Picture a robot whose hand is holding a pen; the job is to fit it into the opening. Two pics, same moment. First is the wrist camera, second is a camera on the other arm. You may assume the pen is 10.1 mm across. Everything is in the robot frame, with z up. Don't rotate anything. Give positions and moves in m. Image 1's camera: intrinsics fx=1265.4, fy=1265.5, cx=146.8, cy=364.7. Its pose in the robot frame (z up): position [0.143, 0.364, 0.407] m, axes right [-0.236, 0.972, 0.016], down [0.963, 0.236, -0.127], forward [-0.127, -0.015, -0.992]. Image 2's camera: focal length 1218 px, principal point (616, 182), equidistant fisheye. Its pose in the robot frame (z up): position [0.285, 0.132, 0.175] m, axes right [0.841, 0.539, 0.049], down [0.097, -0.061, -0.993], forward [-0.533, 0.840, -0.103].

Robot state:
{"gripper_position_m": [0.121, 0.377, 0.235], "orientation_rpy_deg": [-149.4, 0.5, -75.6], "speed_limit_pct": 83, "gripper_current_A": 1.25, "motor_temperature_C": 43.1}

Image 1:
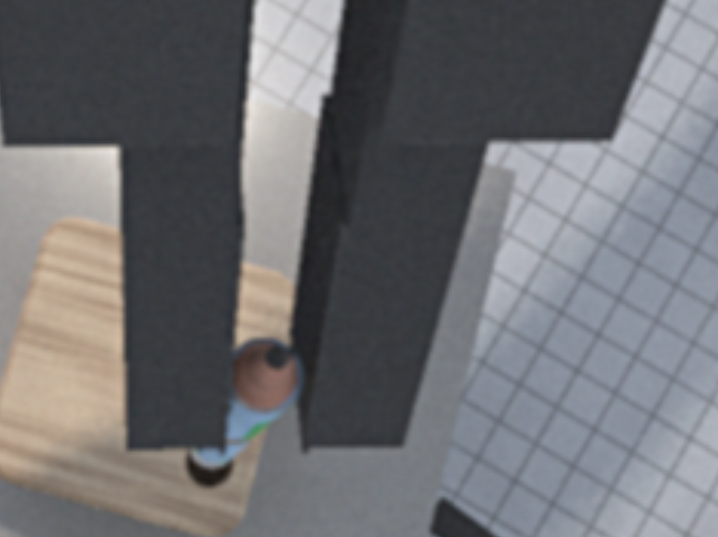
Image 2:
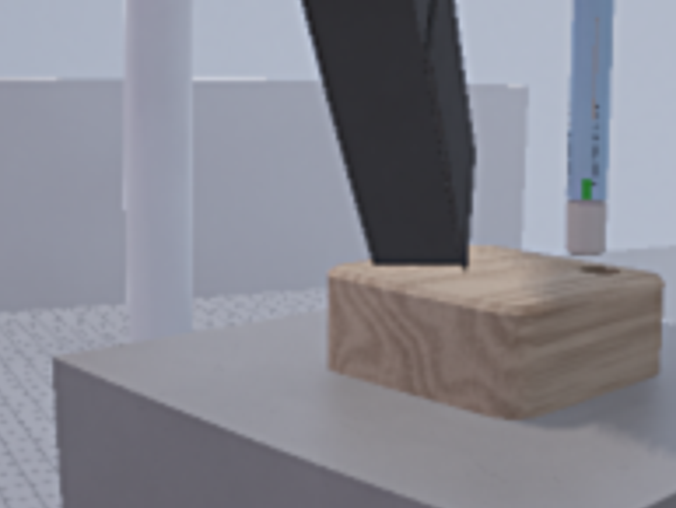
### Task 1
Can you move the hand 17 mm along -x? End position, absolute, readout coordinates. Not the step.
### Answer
[0.104, 0.377, 0.235]
